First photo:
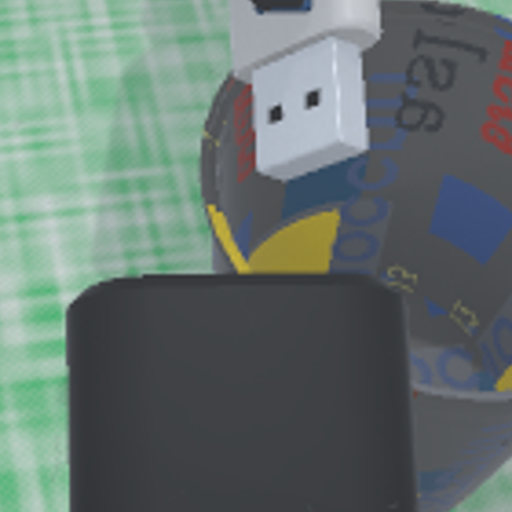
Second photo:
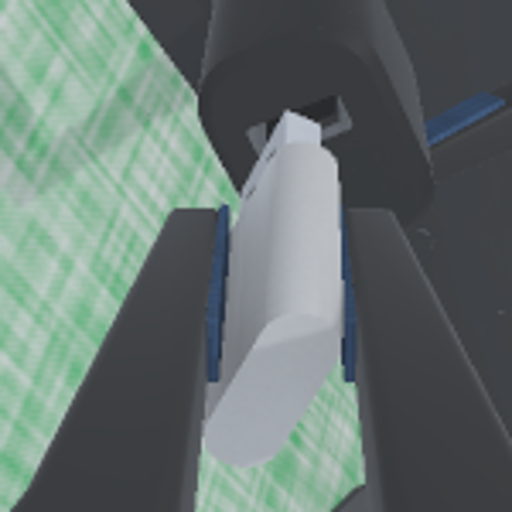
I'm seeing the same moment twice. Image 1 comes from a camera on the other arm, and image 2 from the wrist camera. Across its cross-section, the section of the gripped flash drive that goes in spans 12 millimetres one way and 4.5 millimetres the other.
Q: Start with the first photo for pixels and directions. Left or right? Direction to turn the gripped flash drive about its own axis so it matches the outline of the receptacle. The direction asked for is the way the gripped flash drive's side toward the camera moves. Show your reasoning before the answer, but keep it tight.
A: Across its leading end, its midline runs from (270, 177) to (355, 146)
Matched to the receptacle, that would run from (304, 181) to (320, 141)
So it's rolled about 40° right
So: Left

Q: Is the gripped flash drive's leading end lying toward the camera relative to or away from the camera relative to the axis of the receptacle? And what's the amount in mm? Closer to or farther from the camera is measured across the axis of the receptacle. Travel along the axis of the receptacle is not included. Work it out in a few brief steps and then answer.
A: The first photo: leading end at (311, 162), receptacle at (276, 302)
The second photo: leading end at (280, 158), receptacle at (299, 128)
Let g be the gap along the axis, d the offset away from the first photo's camera, and s the offset to the right in the first photo
s ≈ 4.3 mm
In the first photo it looks 14.4 mm out along the axis: 0.97 g - 0.25 d = 14.4
In the second photo it looks -2.1 mm across the axis (right is positive): -0.96 d - 0.29 s = -2.1
Solving: g = 15.1 mm, d = 0.9 mm
So: Away, 0.9 mm

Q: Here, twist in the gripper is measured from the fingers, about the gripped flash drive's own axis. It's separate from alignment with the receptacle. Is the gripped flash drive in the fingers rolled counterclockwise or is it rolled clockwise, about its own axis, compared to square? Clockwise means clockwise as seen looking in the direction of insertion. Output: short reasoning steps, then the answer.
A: Across its leading end, its midline runs from (270, 177) to (355, 146)
Square in the fingers, that would run from (257, 171) to (367, 153)
So it's rolled about 26° clockwise
So: Clockwise

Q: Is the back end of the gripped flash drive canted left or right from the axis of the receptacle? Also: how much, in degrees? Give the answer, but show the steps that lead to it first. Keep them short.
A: Leading end at (311, 162)
10 mm back along its center line: (306, 74)
If it were straight, that would be at (306, 74)
The difference has a component of 0.4 px left
At about 9.4 px/mm, that's 0.4 / 9.4 = 0.0 mm
Its back end leans asin(0.0 / 10) = 0° that way
So: 0°
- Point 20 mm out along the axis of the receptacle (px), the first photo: (267, 117)
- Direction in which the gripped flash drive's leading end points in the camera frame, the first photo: [0.05, 0.98, -0.21]
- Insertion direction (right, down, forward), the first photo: [0.04, 0.98, -0.21]
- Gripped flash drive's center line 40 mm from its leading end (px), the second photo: (271, 377)
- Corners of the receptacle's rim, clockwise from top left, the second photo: (245, 130), (337, 93), (354, 127), (262, 163)
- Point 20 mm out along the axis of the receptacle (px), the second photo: (299, 210)
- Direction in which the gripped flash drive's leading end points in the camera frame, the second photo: [0.00, -0.41, 0.91]
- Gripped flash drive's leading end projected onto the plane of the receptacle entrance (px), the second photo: (282, 100)
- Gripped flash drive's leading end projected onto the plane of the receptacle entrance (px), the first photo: (319, 302)
